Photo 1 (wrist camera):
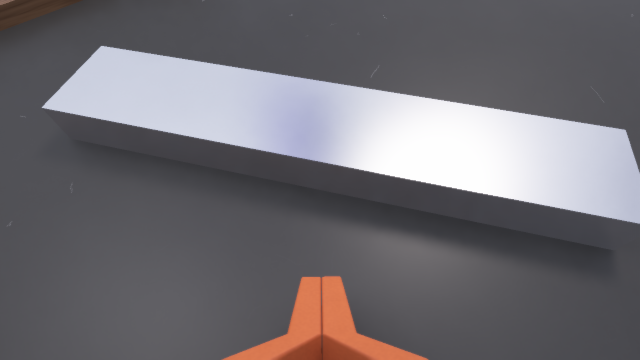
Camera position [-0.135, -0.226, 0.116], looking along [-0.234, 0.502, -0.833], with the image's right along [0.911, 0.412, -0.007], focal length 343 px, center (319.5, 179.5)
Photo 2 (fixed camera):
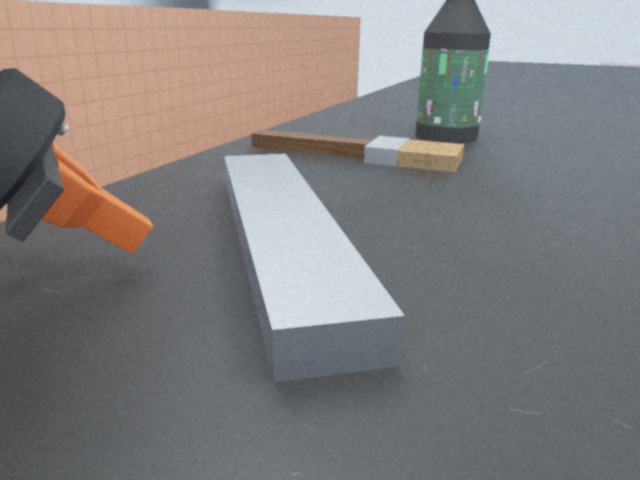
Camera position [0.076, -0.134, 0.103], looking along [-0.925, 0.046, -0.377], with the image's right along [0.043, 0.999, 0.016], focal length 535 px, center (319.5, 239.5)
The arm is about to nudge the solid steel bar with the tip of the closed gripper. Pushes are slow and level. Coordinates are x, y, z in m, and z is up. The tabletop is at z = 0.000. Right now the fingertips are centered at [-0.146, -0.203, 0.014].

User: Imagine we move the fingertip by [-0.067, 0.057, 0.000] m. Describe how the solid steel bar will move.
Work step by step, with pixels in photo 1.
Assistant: The push goes from [321, 300] to [231, 105].
In photo 1, it goes mostly up.
The center of mass is at [323, 134]. Projected to the push's height, it's at [323, 126].
The push's line passes left of the center of mass.
Pushing up, left of the center of mass, turns it clockwise.
Answer: It slides, and turns clockwise by about 15° (seen from above).
